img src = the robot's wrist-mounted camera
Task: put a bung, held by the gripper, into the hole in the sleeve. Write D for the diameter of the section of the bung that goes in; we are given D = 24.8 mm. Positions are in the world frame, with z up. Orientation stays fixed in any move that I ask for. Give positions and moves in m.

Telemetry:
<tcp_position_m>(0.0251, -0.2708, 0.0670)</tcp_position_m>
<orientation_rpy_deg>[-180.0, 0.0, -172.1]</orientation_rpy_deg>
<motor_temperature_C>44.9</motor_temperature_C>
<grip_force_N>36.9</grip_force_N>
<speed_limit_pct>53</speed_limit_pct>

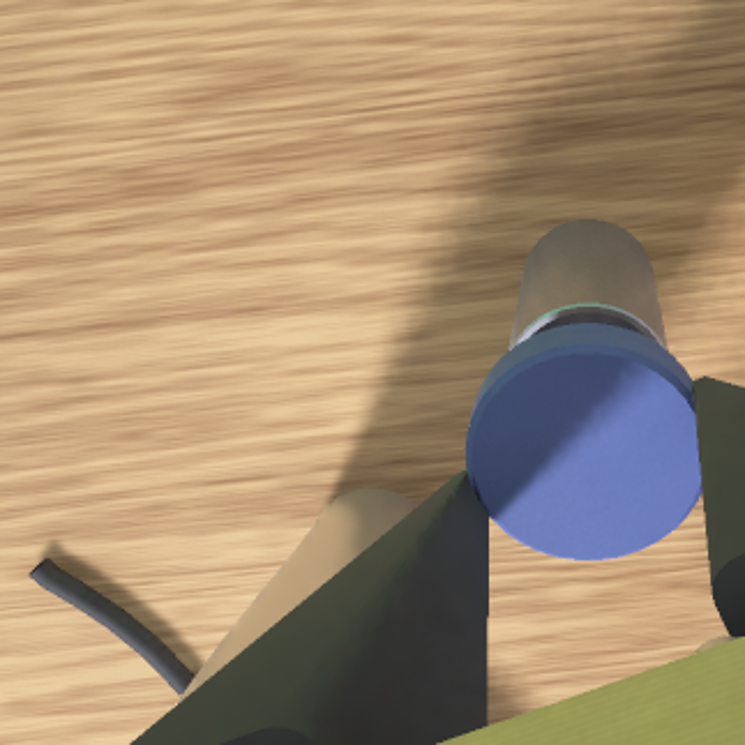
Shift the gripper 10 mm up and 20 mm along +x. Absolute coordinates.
(0.0451, -0.2708, 0.0770)
